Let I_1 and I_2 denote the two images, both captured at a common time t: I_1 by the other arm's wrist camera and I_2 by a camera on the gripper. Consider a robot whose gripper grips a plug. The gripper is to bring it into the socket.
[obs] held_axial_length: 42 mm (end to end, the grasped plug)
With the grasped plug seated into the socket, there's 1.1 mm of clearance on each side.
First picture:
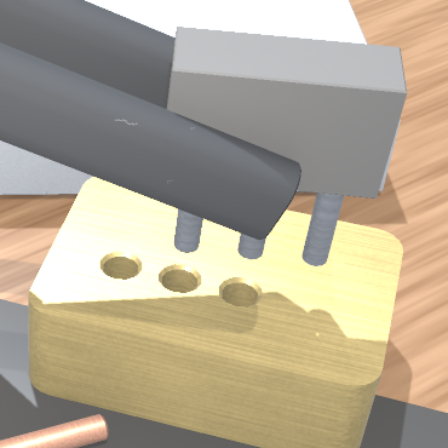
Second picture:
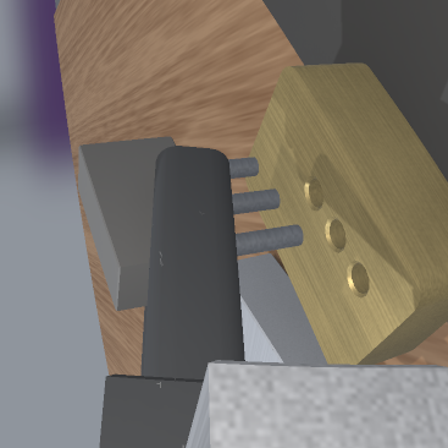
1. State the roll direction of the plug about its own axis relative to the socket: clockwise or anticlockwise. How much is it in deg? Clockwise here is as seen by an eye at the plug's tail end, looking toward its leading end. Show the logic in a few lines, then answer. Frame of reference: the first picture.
Across its leading end, its midline runs from (174, 243) to (326, 258)
Matched to the socket, that would run from (176, 233) to (325, 268)
So it's rolled about 11° anticlockwise
=> 11° anticlockwise
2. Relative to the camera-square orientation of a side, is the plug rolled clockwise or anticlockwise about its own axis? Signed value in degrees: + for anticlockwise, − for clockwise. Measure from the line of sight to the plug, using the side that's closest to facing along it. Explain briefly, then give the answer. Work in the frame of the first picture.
Across its leading end, its midline runs from (174, 243) to (326, 258)
Square to the camera, that would run from (175, 237) to (326, 265)
So it's rolled about 7° anticlockwise
=> 7
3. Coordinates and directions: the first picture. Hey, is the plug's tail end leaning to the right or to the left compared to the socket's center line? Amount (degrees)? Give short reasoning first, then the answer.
Leading end at (250, 250)
30 mm back along its center line: (276, 119)
If it were straight, that would be at (272, 115)
The difference has a component of 4.2 px to the right
At about 5.97 px/mm, that's 4.2 / 5.97 = 0.7 mm
Its tail end leans asin(0.7 / 30) = 1° that way, so its leading end points to the left
=> 1° right
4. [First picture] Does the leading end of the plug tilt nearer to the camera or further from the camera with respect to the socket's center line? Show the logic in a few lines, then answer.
If it were straight, the plug would be seen about 50° from end-on
It's seen about 49° from end-on
Its tail end leans 50 - 49 = 1° nearer to the camera, so its leading end points further from the camera
=> Further
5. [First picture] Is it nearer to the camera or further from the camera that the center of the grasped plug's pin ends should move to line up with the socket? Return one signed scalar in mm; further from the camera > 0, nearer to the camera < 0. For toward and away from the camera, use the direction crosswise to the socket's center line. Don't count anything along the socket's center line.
1.4
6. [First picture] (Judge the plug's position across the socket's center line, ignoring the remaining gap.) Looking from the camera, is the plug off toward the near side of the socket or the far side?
Near side
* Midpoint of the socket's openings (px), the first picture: (180, 278)
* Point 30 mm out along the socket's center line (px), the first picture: (194, 152)
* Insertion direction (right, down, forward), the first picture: [-0.02, 0.72, 0.70]
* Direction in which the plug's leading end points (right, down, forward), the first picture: [-0.04, 0.69, 0.72]
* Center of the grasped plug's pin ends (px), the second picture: (275, 198)
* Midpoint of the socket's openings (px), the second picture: (335, 234)
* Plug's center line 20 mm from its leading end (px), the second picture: (194, 209)
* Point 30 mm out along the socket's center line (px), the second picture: (216, 260)
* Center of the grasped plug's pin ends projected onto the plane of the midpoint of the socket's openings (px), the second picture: (312, 192)
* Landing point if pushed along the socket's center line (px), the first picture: (243, 291)
